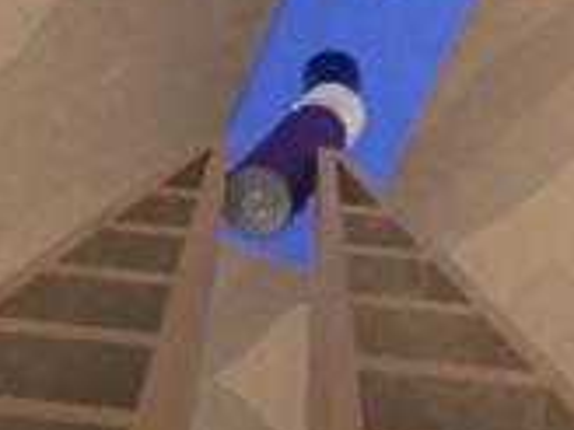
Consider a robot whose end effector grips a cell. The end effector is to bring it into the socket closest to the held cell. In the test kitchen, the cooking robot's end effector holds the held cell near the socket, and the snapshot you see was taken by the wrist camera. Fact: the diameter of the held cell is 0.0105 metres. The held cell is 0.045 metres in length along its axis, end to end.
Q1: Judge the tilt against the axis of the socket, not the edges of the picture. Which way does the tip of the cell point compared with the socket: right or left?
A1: Right
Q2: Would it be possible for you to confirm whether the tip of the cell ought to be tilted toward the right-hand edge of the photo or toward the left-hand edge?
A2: It ought to be tilted toward the left-hand edge.
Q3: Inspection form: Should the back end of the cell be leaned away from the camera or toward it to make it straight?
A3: The back end should be leaned 3° away from the camera.
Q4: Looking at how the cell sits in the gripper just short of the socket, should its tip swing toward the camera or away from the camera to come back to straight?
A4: Its tip should swing 3° toward the camera.
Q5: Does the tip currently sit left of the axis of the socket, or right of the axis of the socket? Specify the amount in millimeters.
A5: 0.0 mm
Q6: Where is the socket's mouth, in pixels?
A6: (331, 78)
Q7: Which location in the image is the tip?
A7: (333, 114)
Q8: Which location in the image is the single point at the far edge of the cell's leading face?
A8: (334, 143)
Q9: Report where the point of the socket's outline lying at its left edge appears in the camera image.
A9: (301, 80)
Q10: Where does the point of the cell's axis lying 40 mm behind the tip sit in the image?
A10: (264, 192)
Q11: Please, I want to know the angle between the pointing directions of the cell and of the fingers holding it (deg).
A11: 15°
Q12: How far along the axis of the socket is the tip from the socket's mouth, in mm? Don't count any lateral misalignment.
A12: 20.8 mm
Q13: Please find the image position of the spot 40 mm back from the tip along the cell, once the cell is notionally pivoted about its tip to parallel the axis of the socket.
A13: (338, 205)
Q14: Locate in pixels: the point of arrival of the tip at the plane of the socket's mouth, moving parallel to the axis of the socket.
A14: (331, 78)
